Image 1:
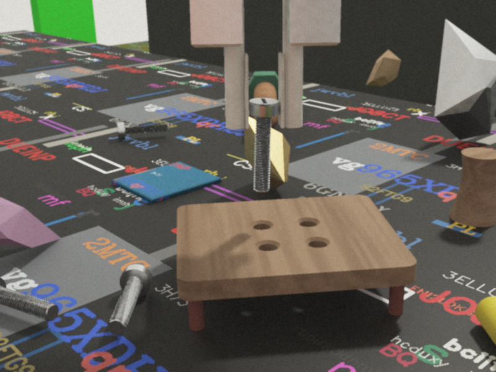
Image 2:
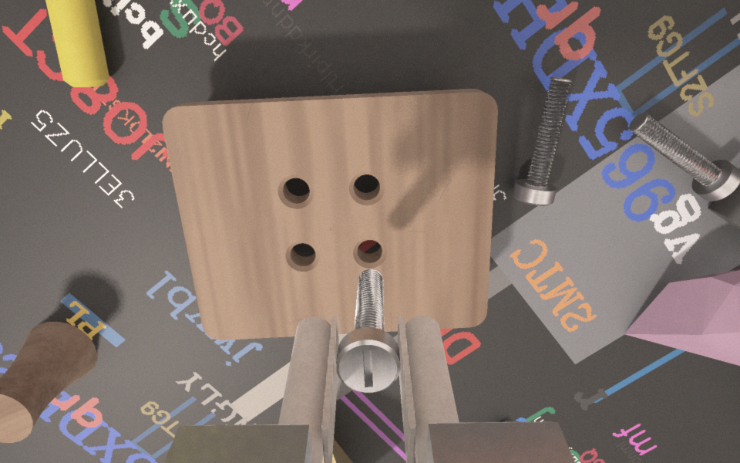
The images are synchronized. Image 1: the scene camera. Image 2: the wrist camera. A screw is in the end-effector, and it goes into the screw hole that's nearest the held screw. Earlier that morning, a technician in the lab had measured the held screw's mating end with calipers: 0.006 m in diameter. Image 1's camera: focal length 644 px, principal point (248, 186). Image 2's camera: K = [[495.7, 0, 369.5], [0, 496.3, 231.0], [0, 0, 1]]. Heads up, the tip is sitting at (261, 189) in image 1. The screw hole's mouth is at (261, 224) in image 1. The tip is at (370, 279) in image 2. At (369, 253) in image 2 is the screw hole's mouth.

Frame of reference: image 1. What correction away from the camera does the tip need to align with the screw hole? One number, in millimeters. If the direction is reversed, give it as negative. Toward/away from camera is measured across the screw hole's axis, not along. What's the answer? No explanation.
0
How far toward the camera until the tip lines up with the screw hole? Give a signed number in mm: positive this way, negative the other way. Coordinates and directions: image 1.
0
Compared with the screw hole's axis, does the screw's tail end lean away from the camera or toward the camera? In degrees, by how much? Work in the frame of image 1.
0°
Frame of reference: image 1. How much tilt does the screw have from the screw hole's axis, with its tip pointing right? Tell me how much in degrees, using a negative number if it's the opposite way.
-2
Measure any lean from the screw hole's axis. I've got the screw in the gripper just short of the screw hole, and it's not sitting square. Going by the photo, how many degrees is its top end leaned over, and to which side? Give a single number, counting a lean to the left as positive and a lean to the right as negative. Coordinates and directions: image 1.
-2°
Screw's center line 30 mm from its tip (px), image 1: (263, 110)
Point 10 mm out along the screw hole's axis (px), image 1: (261, 200)
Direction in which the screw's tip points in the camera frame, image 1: [-0.02, 0.94, 0.35]
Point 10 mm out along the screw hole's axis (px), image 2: (371, 270)
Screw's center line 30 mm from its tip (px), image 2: (368, 357)
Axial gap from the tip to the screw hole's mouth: 14 mm
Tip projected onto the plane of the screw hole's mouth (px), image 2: (369, 254)
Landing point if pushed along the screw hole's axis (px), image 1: (262, 224)
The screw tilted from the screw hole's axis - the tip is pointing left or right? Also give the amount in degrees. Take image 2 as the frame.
Right, 2°
